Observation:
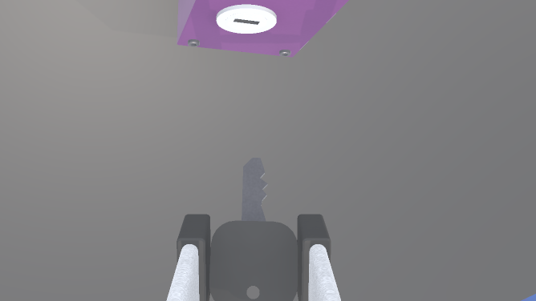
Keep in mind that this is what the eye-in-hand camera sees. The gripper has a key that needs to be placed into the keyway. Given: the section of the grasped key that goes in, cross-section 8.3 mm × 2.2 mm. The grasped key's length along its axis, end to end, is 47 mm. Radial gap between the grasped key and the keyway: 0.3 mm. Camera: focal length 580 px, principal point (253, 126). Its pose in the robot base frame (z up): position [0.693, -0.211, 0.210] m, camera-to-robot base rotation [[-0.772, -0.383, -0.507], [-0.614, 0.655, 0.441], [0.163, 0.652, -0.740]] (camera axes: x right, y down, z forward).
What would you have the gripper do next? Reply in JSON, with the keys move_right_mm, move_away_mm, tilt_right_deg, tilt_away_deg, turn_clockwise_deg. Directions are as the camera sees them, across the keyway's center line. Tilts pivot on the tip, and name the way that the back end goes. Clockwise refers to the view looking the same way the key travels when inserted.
{"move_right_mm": -3.3, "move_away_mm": -1.1, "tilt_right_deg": 1, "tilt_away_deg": 3, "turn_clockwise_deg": 16}
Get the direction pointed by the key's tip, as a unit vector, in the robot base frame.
[0.20, -0.51, -0.84]
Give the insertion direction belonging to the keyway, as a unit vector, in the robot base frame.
[0.25, -0.53, -0.81]
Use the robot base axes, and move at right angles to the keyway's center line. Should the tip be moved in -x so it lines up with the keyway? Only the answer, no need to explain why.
no
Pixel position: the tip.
(256, 158)
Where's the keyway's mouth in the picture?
(246, 21)
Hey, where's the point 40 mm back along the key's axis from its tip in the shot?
(253, 286)
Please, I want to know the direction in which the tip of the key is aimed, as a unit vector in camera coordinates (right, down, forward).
[0.02, -0.95, 0.30]
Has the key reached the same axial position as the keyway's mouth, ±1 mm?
no
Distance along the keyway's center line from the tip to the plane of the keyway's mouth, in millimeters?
47.5 mm
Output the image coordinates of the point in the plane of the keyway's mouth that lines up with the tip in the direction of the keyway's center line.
(256, 23)
